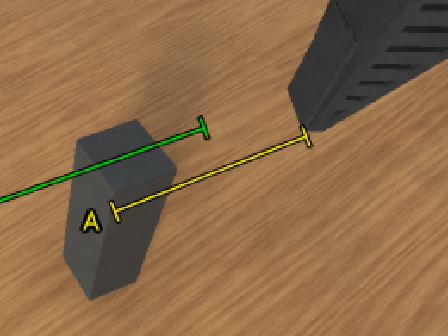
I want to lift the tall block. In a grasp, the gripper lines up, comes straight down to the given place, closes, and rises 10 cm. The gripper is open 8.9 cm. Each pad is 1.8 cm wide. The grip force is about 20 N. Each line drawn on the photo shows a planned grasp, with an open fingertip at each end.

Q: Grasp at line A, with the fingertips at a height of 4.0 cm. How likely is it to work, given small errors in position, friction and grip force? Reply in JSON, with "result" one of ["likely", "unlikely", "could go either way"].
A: {"result": "unlikely"}
